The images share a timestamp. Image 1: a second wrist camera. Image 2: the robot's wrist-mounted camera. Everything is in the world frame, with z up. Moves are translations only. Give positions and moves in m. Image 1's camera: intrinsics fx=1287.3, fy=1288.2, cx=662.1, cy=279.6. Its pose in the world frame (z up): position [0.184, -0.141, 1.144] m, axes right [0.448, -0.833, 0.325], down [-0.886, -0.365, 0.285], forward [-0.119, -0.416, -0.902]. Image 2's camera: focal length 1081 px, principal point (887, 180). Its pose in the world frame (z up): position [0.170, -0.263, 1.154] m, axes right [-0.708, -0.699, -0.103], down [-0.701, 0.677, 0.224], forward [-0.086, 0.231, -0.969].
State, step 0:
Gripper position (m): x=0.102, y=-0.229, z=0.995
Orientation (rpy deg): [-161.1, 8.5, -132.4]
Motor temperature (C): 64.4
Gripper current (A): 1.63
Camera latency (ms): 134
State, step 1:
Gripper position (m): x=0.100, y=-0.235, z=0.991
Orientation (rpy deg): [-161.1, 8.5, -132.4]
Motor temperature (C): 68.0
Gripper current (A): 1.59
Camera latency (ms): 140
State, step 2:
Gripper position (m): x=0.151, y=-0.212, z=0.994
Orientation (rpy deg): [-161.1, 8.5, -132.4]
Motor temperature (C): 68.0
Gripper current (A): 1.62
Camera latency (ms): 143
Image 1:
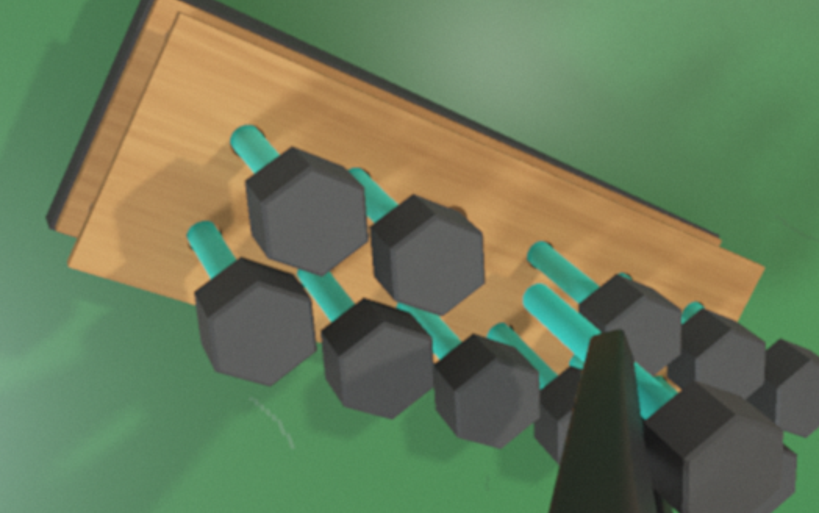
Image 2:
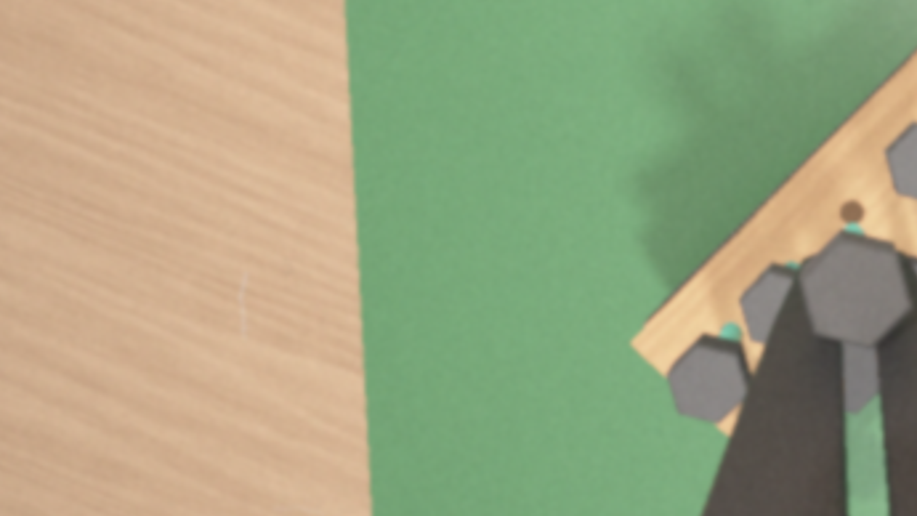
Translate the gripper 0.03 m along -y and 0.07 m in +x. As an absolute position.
x=0.221, y=-0.242, z=0.994
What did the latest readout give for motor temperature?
68.0 C
